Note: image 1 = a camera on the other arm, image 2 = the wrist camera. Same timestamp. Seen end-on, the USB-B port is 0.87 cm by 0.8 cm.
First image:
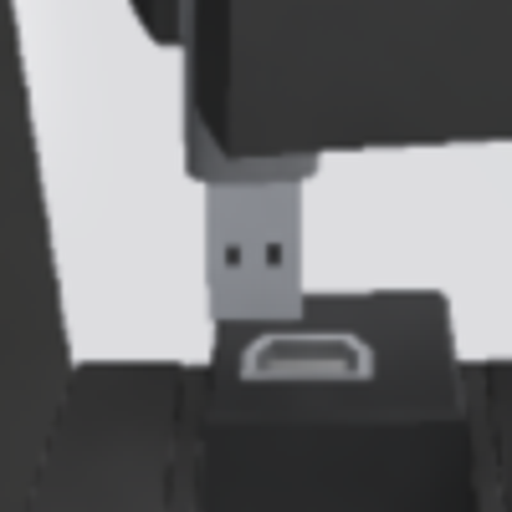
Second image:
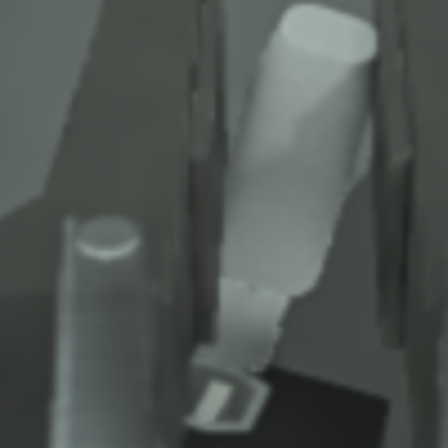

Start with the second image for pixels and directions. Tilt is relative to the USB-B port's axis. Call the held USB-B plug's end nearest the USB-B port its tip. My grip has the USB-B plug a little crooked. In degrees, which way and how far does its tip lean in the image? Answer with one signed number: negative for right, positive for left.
8°
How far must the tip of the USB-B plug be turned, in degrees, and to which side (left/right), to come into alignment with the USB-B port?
8 degrees, right
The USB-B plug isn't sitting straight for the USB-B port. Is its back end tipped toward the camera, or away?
Toward
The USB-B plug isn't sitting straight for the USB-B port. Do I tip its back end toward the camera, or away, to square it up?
Away
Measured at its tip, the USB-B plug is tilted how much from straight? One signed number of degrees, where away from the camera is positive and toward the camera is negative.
+2°
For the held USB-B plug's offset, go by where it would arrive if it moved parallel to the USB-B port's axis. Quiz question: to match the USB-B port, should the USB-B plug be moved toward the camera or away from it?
Toward it
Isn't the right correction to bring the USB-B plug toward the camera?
Yes
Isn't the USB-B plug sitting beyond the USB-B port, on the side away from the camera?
Yes
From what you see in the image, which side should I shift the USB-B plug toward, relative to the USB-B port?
The left
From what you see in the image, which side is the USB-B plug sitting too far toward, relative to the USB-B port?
The right
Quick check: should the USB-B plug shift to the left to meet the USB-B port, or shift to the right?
It should shift to the left.
